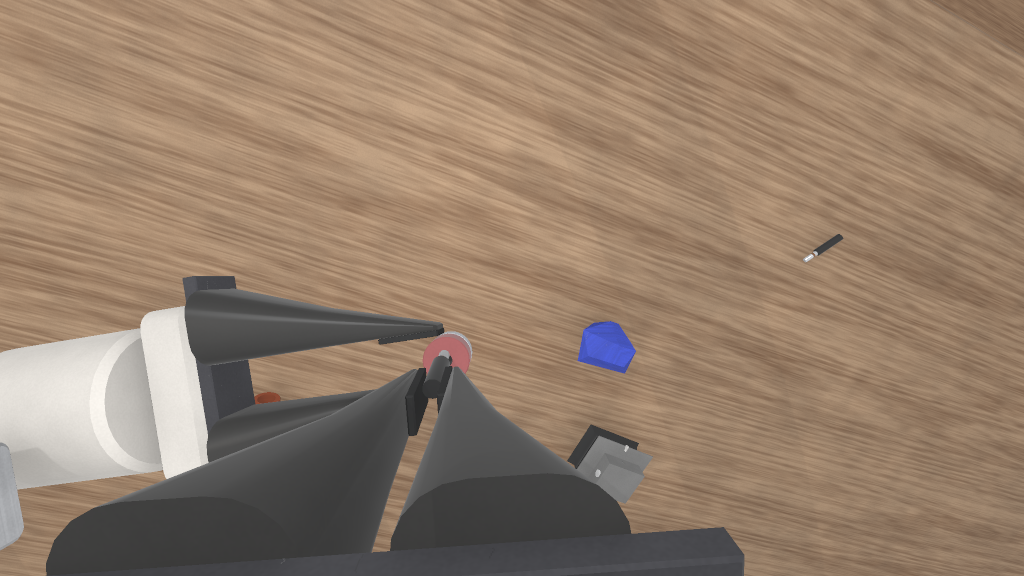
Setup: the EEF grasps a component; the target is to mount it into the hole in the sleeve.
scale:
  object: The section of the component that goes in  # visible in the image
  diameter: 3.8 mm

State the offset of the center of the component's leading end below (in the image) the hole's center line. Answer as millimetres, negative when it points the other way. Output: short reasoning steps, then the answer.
Tip at (444, 354), hole at (446, 360)
Gap along the axis ≈ 0.4 mm
Pushed straight in, it lands at (444, 354)
Its miss has a component of 5.9 px toward the top of the picture
Scale that way ≈ 2.69 px/mm
Offset = 5.9 / 2.69 = 2.2 mm
Answer: -2.2
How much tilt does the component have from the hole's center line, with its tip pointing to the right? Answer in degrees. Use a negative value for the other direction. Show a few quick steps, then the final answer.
Tip at (444, 354)
30 mm back along its center line: (434, 382)
If it were straight, that would be at (434, 368)
The difference has a component of 0.1 px to the right
At about 3.26 px/mm, that's 0.1 / 3.26 = 0.0 mm
Its back end leans asin(0.0 / 30) = 0° that way
Answer: 0
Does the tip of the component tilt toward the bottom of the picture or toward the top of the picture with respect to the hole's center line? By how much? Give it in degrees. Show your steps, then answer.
Tip at (444, 354)
30 mm back along its center line: (434, 382)
If it were straight, that would be at (434, 368)
The difference has a component of 14.0 px toward the bottom of the picture
At about 3.24 px/mm, that's 14.0 / 3.24 = 4.3 mm
Its back end leans asin(4.3 / 30) = 8° that way, so its tip points toward the top of the picture
Answer: 8° up
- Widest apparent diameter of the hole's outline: 12 px
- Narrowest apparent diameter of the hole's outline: 12 px
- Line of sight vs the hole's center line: 10°
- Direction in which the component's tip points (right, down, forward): [-0.04, -0.14, 0.99]
